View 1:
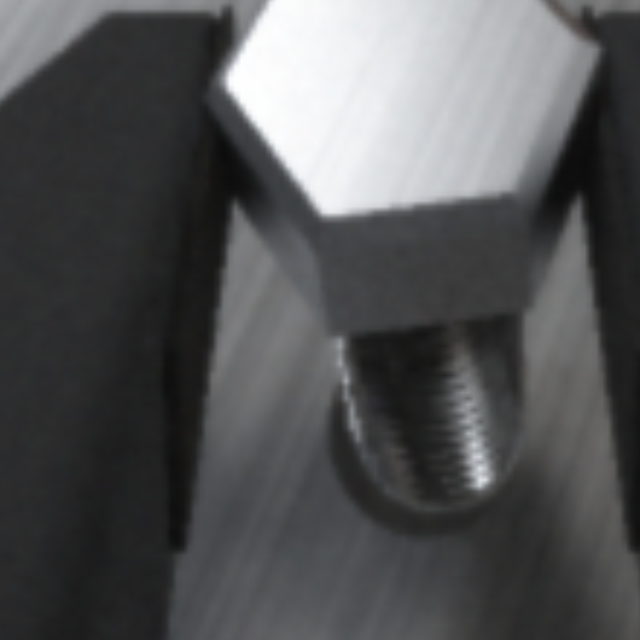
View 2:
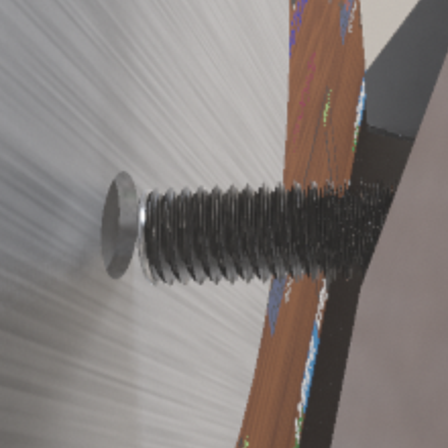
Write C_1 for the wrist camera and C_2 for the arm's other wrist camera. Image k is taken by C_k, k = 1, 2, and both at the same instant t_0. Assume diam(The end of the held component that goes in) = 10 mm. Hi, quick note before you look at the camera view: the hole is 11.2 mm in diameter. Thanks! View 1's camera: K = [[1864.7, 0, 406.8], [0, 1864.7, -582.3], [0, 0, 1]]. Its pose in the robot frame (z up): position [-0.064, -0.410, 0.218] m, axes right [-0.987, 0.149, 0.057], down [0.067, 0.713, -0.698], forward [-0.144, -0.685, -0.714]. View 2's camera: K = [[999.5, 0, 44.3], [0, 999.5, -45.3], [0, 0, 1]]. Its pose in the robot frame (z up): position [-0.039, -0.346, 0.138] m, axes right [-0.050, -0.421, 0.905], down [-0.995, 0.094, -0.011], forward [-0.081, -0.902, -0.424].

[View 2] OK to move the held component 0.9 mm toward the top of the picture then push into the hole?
Not yet. Tilt the held component's tail end 8 degrees toward the bottom of the picture and 5 degrees nearer to the camera, pivoting on its tip. Then make that move, and slide it straight in.
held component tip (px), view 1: (440, 422)
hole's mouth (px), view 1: (423, 429)
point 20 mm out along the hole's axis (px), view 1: (448, 306)
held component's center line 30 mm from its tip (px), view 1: (410, 137)
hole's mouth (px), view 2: (120, 224)
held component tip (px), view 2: (147, 236)
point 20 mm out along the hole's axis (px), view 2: (312, 246)
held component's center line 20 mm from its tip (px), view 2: (346, 229)
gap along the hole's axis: 3.2 mm
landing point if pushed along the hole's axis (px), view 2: (118, 233)
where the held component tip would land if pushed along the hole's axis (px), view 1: (437, 440)
